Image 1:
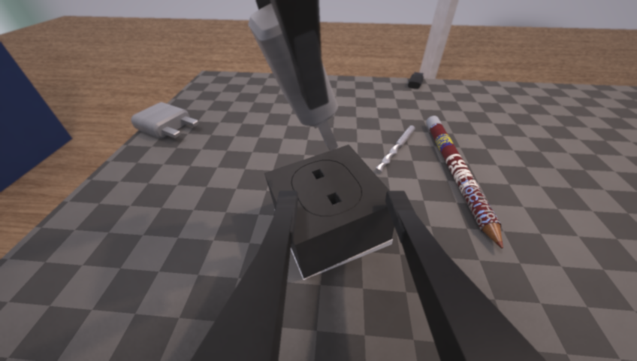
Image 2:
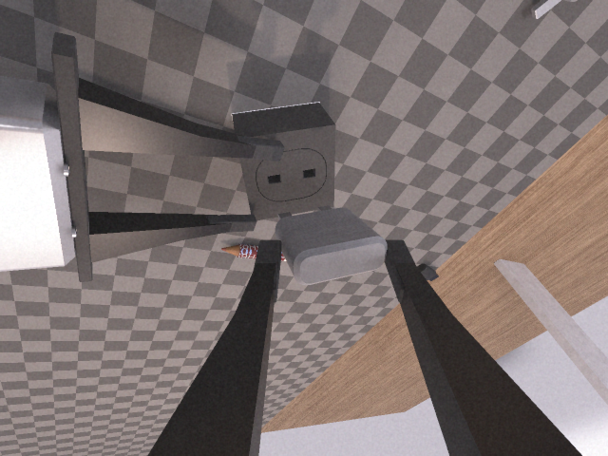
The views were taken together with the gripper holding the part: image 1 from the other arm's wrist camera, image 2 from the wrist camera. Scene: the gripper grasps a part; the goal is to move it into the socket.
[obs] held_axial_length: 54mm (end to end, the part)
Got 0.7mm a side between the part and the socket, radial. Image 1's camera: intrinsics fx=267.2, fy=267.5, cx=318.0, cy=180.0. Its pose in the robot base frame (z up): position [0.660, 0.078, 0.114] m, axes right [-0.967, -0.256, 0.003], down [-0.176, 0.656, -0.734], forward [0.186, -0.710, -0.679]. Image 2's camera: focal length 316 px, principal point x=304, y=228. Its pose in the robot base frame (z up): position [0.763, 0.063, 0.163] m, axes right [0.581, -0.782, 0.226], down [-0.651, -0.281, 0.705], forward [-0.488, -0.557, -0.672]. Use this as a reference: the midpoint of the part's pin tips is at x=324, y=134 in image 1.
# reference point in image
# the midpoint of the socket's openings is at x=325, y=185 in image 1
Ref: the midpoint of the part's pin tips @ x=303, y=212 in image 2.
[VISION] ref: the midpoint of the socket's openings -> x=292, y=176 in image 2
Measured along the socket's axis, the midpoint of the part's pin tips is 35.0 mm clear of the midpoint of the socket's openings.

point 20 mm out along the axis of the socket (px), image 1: x=323, y=158
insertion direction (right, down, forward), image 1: [0.08, 0.71, 0.70]
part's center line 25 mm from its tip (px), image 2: x=319, y=232
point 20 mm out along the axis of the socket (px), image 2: x=299, y=194
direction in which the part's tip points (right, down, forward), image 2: [-0.29, -0.40, 0.87]
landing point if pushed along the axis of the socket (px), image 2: x=291, y=178
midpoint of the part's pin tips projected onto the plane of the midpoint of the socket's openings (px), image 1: x=327, y=185
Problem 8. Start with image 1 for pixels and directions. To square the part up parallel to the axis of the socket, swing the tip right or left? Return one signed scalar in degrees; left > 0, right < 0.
+16
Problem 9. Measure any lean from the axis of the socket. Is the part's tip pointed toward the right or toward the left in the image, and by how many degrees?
Toward the right, 16°
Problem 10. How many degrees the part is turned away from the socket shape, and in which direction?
4° clockwise
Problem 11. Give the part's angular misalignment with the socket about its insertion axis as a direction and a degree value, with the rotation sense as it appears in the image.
clockwise 4 deg
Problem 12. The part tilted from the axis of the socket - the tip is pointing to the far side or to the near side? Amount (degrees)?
1° to the far side
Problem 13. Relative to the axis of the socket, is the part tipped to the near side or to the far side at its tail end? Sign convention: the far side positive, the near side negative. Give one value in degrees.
-1
